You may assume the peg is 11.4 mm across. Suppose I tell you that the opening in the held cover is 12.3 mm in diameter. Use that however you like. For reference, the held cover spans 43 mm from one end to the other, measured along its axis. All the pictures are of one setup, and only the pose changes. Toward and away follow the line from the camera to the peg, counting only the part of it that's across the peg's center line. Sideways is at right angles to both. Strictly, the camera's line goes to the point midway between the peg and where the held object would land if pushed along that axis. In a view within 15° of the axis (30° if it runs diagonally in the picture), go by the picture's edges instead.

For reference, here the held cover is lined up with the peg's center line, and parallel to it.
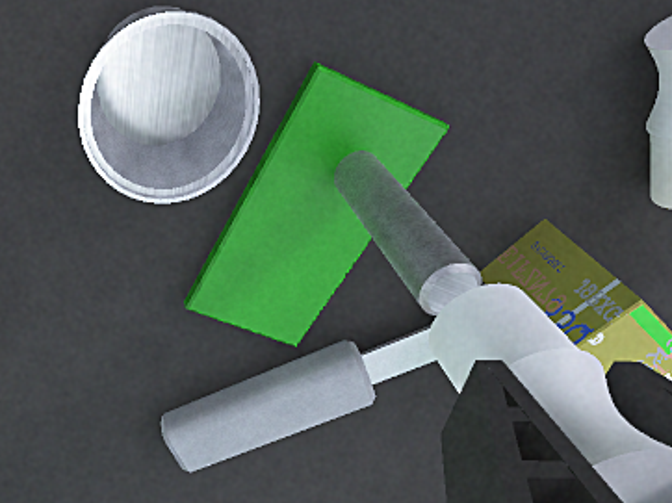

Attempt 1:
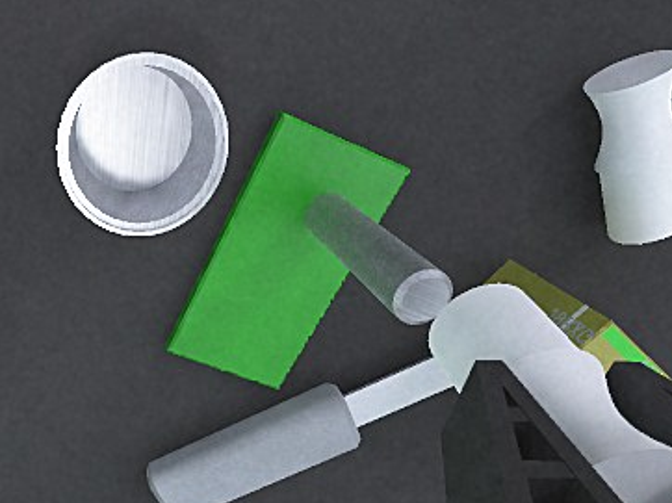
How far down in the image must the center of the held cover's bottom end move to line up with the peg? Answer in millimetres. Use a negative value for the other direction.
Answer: 2.4
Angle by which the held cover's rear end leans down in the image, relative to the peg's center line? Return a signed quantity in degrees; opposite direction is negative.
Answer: 8
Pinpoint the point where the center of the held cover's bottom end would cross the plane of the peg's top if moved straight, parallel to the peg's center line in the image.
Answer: (445, 299)
